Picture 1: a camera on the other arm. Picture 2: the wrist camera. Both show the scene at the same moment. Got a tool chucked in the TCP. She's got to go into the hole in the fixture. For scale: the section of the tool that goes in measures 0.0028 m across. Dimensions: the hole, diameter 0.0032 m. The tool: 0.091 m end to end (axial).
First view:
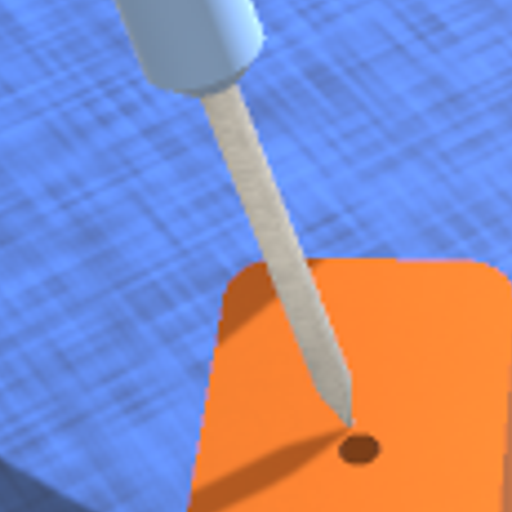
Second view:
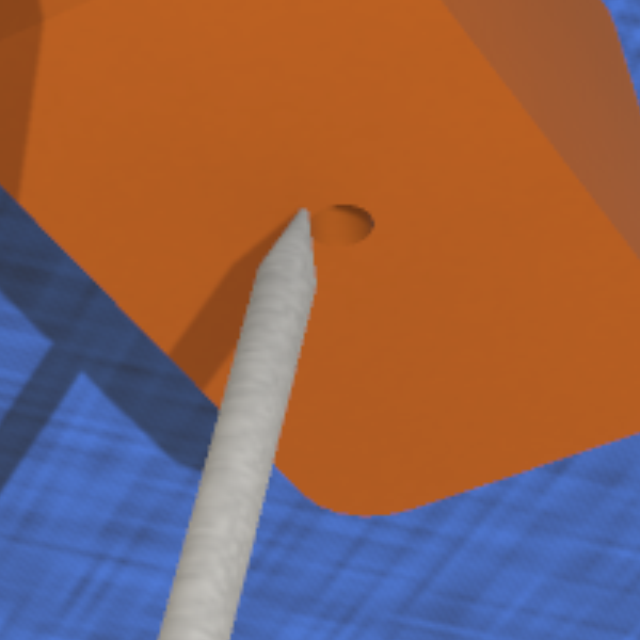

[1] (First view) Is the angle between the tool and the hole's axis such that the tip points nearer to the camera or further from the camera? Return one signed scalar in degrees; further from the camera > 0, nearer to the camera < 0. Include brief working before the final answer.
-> Tip at (350, 426)
30 mm back along its center line: (226, 111)
If it were straight, that would be at (322, 150)
The difference has a component of 62.7 px further from the camera
At about 9.71 px/mm, that's 62.7 / 9.71 = 6.5 mm
Its back end leans asin(6.5 / 30) = 13° that way, so its tip points nearer to the camera
So: -13
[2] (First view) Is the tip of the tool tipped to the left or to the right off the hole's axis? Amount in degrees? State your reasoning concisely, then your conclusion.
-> Tip at (350, 426)
30 mm back along its center line: (226, 111)
If it were straight, that would be at (322, 150)
The difference has a component of 92.8 px to the left
At about 14.2 px/mm, that's 92.8 / 14.2 = 6.5 mm
Its back end leans asin(6.5 / 30) = 13° that way, so its tip points to the right
So: 13° right
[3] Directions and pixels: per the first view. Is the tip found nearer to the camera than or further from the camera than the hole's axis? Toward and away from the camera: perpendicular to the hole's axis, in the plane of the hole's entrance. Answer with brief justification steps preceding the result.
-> The first view: tip at (350, 426), hole at (359, 449)
The second view: tip at (304, 211), hole at (340, 225)
Let g be the gap along the axis, d the offset away from the first view's camera, and s the offset to the right in the first view
s ≈ -0.5 mm
In the first view it looks 1.9 mm out along the axis: 0.64 g + 0.77 d = 1.9
In the second view it looks -0.9 mm out along the axis: 0.78 g - 0.53 d - 0.32 s = -0.9
Solving: g = 0.2 mm, d = 2.3 mm
So: Further
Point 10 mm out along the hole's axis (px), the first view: (350, 363)
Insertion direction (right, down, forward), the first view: [-0.02, 0.72, 0.70]
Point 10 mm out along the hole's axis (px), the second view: (369, 400)
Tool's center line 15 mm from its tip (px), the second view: (238, 466)
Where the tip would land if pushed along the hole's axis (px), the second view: (303, 208)
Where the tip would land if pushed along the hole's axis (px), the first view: (350, 427)
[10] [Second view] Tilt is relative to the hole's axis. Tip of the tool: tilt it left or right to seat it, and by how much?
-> Left by 17°
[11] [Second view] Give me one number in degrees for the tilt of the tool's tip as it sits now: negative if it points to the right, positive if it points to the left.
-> -17°
